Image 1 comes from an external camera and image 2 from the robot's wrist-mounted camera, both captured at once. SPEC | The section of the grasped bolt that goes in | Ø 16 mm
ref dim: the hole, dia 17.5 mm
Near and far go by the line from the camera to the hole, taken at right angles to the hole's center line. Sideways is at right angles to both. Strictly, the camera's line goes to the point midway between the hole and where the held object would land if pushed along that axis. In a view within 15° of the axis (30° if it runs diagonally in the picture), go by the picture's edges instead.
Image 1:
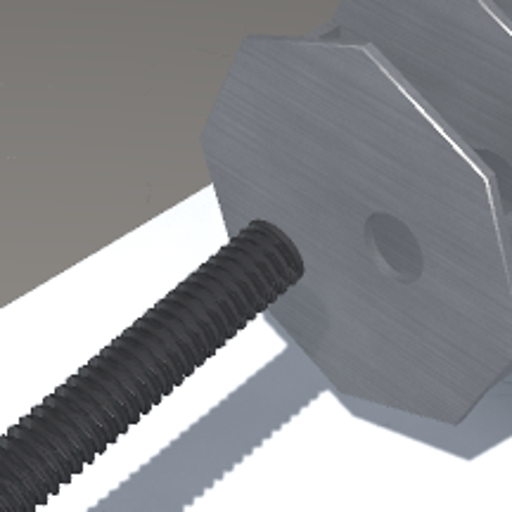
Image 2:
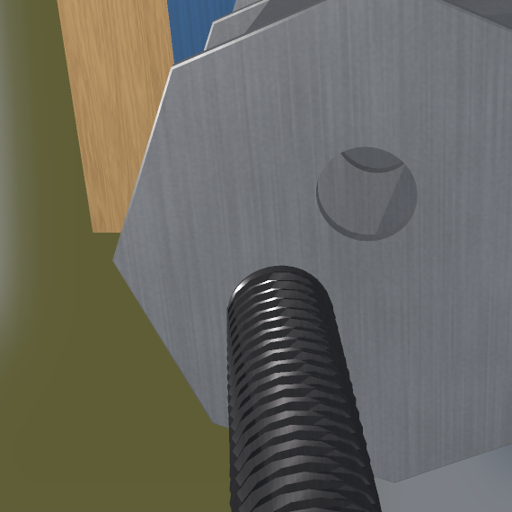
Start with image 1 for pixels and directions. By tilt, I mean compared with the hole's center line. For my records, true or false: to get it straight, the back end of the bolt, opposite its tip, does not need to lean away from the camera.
True

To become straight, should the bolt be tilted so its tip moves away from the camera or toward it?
It should be tilted so its tip moves away from the camera.

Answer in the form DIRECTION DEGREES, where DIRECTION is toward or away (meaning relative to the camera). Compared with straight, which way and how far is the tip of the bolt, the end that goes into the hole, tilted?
toward 8

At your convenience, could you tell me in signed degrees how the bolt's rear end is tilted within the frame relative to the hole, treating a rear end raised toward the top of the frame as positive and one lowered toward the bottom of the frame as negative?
-8°

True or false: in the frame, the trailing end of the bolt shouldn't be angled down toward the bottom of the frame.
True

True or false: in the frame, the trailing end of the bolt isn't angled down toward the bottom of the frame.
False

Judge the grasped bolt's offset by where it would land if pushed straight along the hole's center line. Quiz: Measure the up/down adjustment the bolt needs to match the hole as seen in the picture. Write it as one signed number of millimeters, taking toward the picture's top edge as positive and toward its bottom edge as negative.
-13.0 mm

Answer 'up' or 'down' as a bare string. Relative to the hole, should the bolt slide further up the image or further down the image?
down
